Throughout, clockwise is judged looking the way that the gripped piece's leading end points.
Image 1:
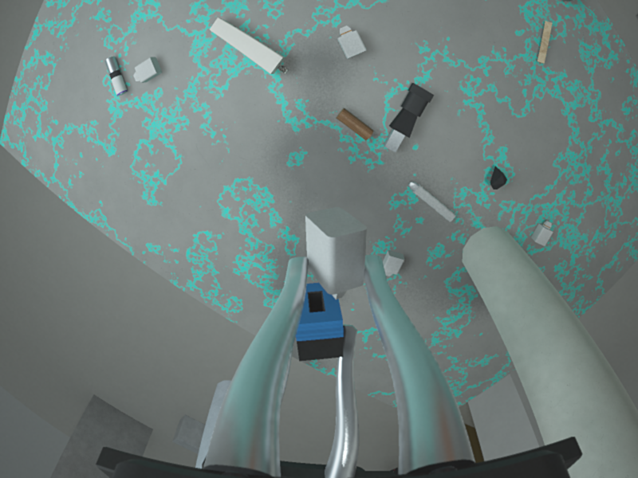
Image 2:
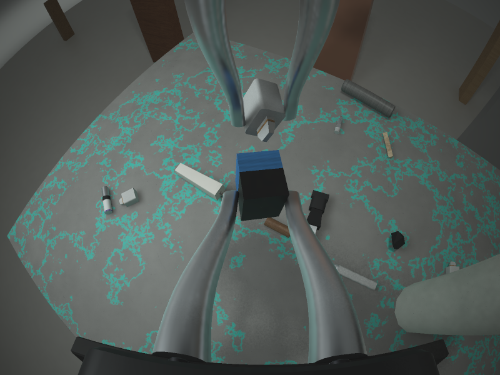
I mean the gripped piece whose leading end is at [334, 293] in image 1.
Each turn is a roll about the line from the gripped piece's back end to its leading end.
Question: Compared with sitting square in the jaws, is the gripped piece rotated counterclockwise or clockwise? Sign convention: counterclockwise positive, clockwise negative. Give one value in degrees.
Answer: 27
